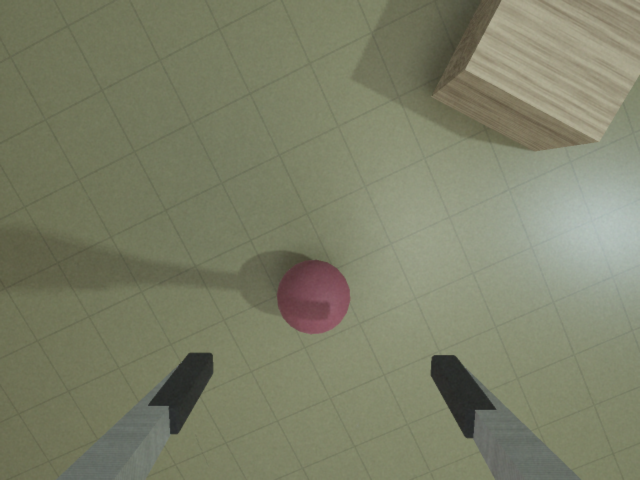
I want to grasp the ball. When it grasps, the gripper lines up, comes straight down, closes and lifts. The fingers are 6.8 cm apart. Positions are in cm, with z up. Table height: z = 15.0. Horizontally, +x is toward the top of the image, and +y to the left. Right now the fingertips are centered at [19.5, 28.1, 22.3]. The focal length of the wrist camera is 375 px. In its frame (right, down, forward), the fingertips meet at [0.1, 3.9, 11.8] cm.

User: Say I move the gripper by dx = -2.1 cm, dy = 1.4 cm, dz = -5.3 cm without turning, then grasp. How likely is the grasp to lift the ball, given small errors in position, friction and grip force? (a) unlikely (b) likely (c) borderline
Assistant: a

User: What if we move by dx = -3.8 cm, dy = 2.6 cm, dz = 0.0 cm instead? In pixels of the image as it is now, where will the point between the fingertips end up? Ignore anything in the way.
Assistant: [243, 471]

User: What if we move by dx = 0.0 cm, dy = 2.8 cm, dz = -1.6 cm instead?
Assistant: [242, 343]
